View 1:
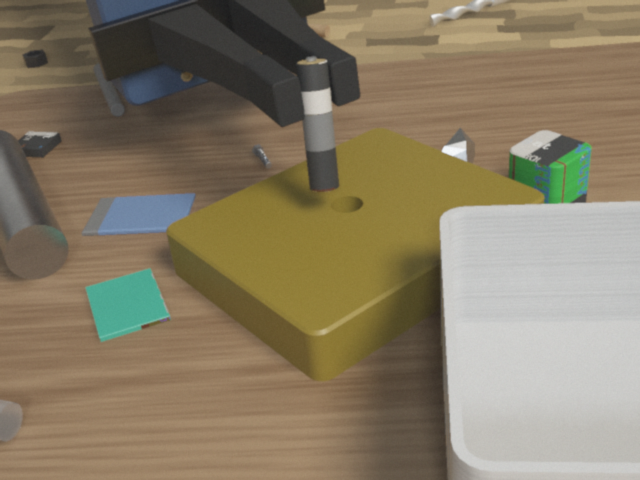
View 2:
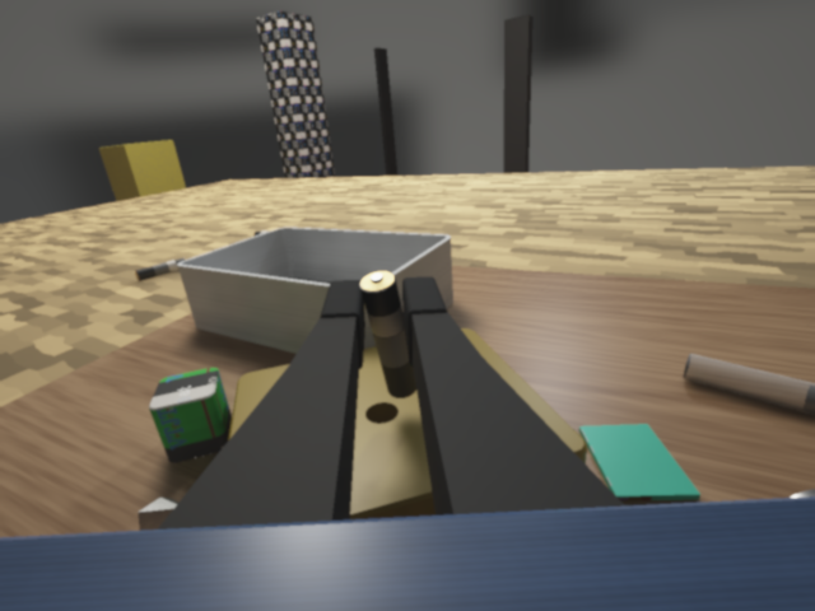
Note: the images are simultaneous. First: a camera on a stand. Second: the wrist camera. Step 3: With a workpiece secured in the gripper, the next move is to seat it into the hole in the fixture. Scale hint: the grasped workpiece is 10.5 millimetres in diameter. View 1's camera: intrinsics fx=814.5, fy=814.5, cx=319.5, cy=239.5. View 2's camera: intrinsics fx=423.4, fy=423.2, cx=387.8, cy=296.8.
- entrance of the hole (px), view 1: [347, 204]
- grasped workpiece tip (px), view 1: [324, 188]
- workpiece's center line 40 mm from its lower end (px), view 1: [312, 73]
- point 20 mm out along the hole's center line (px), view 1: [342, 154]
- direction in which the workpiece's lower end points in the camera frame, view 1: [0.10, 0.93, 0.34]
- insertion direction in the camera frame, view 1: [0.09, 0.83, 0.55]
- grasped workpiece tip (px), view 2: [402, 387]
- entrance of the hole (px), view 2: [381, 412]
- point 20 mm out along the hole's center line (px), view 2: [375, 363]
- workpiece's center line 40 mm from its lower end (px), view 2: [380, 292]
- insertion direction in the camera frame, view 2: [0.10, 0.92, 0.38]
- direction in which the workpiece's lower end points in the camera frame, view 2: [0.18, 0.81, 0.56]
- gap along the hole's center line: 10 mm
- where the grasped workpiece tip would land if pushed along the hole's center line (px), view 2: [405, 410]
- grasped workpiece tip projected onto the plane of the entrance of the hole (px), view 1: [327, 211]
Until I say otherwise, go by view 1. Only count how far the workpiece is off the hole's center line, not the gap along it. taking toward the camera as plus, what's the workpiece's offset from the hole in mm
+4 mm
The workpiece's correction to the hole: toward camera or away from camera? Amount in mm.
Away from camera, 4 mm.
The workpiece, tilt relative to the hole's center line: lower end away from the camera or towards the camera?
towards
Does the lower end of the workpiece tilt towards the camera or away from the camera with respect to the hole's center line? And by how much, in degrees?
towards, 13.0 degrees
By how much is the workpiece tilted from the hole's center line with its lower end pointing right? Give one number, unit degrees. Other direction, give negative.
0.2
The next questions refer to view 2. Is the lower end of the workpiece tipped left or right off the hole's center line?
right
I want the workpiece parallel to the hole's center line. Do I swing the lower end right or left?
left
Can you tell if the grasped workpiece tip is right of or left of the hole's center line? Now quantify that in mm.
right, 8 mm
